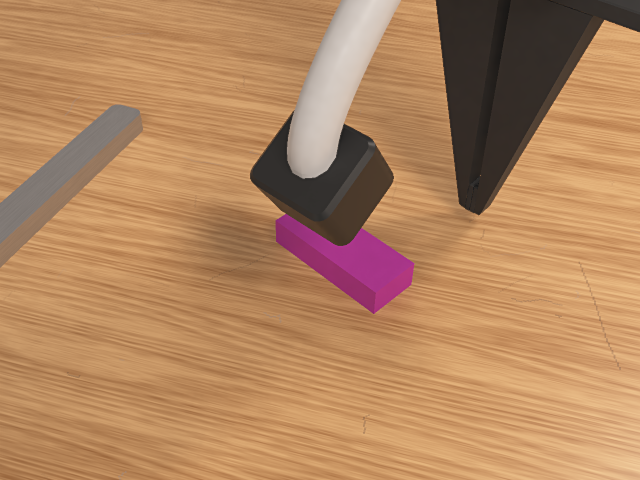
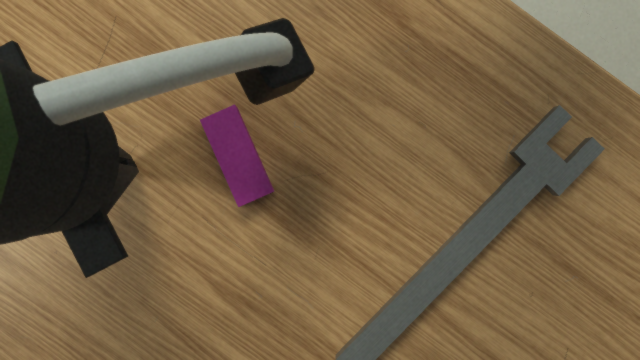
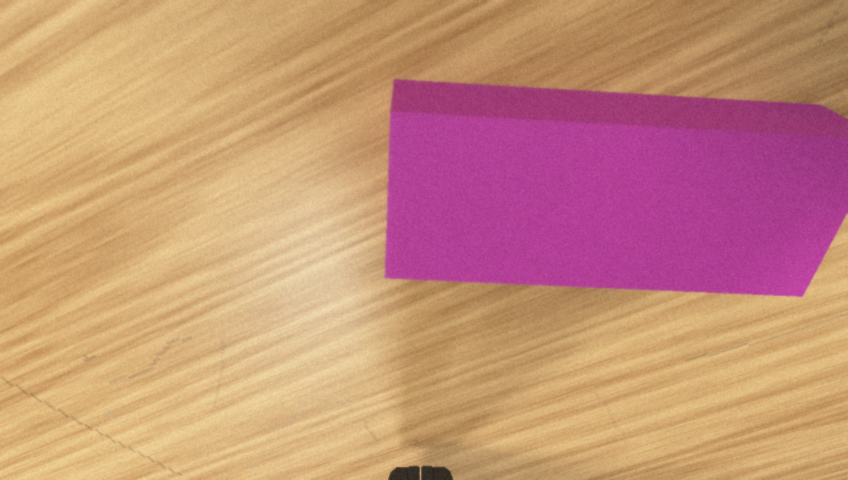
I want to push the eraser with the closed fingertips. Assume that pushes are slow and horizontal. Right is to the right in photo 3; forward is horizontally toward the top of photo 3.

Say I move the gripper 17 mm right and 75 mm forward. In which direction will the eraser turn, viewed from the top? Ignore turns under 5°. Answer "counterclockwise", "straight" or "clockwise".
clockwise
